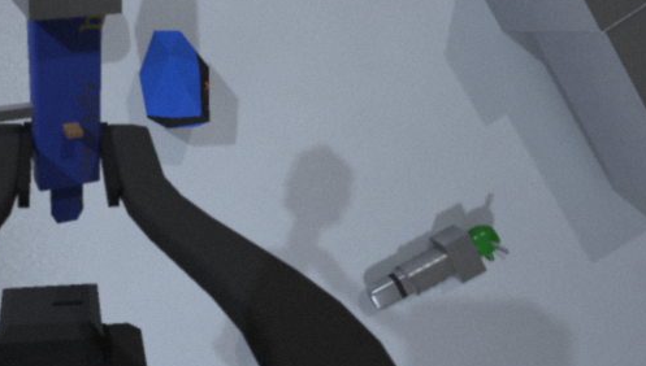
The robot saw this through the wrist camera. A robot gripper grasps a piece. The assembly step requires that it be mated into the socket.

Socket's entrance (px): [68, 303]
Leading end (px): [67, 220]
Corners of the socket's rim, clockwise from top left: [52, 302], [83, 300], [83, 304], [52, 306]
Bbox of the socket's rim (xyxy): [52, 300, 83, 306]
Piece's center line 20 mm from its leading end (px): [65, 130]
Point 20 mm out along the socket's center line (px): [66, 227]
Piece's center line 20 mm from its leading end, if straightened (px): [65, 130]
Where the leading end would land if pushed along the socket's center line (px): [68, 309]
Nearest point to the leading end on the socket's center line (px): [66, 215]
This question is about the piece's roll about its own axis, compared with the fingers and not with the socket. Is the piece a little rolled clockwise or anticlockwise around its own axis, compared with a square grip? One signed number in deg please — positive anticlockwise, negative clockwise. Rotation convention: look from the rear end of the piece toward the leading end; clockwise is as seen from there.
14
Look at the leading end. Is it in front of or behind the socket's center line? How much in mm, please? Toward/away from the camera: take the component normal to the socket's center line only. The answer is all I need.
2 mm in front
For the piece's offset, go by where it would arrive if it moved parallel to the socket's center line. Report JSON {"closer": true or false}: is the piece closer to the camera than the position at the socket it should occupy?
{"closer": true}
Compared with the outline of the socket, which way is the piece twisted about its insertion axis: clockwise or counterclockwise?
It's twisted counterclockwise.
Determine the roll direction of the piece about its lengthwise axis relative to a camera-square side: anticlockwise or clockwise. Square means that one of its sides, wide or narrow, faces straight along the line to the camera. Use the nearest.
Anticlockwise
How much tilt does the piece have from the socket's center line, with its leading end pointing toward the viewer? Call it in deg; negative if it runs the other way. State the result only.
0
